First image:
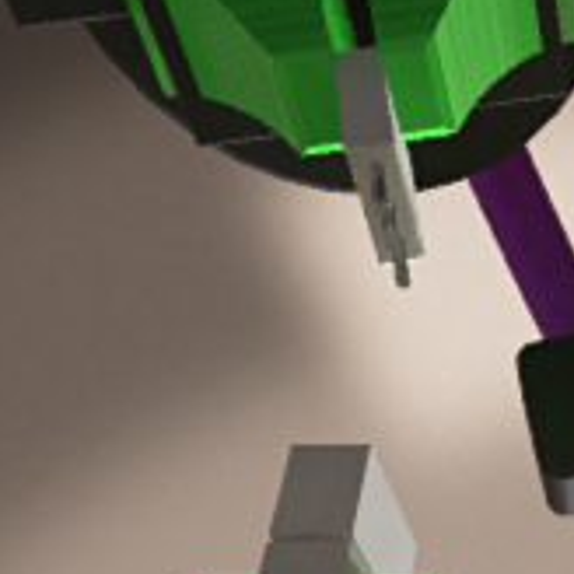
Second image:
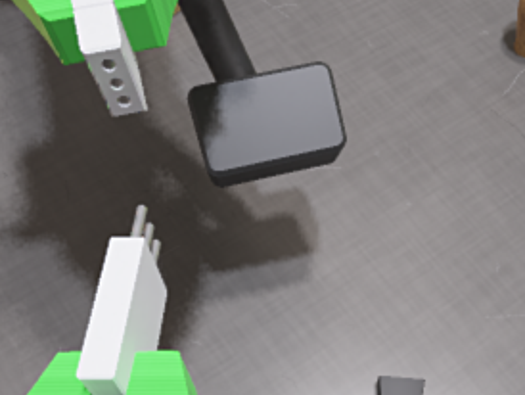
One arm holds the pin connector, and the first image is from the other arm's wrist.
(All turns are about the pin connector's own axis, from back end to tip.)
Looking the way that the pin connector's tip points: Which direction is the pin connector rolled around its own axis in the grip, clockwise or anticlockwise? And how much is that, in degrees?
0°
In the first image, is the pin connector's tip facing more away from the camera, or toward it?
Toward
